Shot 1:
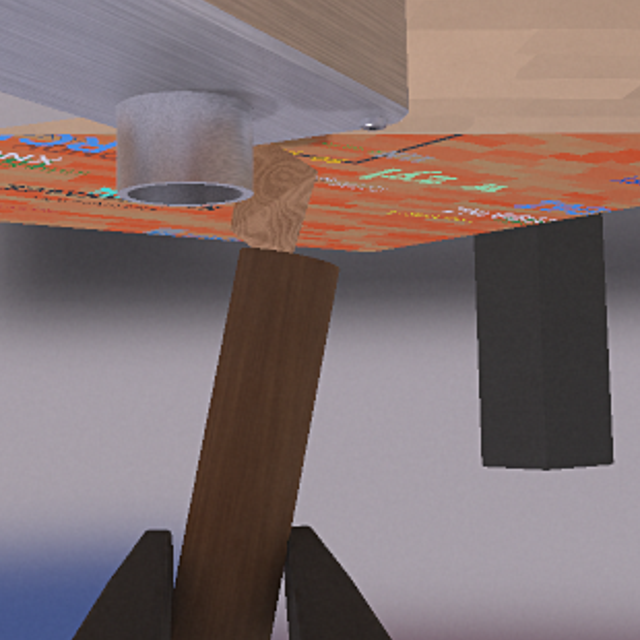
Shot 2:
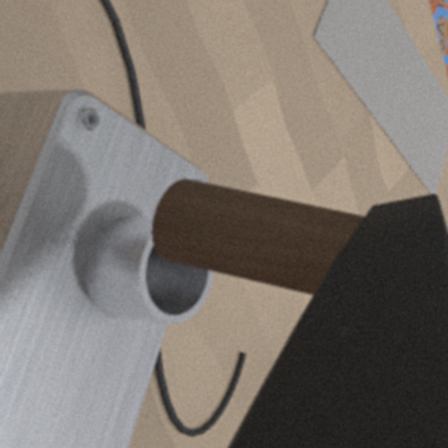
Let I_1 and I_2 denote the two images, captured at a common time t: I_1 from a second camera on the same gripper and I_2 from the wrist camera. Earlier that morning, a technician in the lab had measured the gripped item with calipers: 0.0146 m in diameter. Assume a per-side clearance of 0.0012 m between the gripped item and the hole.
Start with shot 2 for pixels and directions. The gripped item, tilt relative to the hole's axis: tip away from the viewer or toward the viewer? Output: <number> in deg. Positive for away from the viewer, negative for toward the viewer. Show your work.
If it were straight, the gripped item would be seen about 48° from end-on
It's seen about 56° from end-on
Its tail end leans 56 - 48 = 8° away from the viewer, so its tip points toward the viewer
So: -8
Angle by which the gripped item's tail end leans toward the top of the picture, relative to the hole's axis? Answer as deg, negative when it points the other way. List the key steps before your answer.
Tip at x=179, y=219
20 mm back along its center line: x=281, y=242
If it were straight, that would be at x=275, y=223
The difference has a component of 19.0 px toward the bottom of the picture
At about 6.02 px/mm, that's 19.0 / 6.02 = 3.2 mm
Its tail end leans asin(3.2 / 20) = 9° that way, so its tip points toward the top of the picture
So: -9
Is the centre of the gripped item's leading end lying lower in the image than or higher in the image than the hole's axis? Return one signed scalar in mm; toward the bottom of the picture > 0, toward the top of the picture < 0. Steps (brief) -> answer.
Tip at x=179, y=219, hole at x=178, y=270
Gap along the axis ≈ 10.3 mm
Pushed straight in, it lands at x=133, y=218
Its miss has a component of 49.9 px toward the top of the picture
Scale that way ≈ 5.48 px/mm
Offset = 49.9 / 5.48 = 9.1 mm
So: -9.1
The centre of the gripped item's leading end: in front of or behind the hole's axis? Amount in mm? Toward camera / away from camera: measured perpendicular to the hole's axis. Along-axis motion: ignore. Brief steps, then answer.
Shot 2: tip at x=179, y=219, hole at x=178, y=270
Shot 1: tip at x=289, y=259, hole at x=185, y=194
Let g be the gap along the axis, d the offset away from shot 2's camera, and s the offset downward in shot 2
s ≈ -9.1 mm
In shot 2 it looks -0.8 mm out along the axis: 0.75 g + 0.66 d + 0.02 s = -0.8
In shot 1 it looks 9.3 mm out along the axis: 0.98 g + 0.15 d - 0.11 s = 9.3
Solving: g = 10.4 mm, d = -12.8 mm
So: in front, 12.8 mm
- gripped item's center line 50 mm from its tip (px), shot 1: x=222, y=611
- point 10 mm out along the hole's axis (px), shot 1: x=186, y=262
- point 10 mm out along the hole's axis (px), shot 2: x=221, y=272
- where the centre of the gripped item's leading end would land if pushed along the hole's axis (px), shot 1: x=288, y=188
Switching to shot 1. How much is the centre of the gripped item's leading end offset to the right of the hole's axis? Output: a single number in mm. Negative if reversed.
+15.0
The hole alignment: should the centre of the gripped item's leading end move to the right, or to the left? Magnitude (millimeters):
left, 15.0 mm
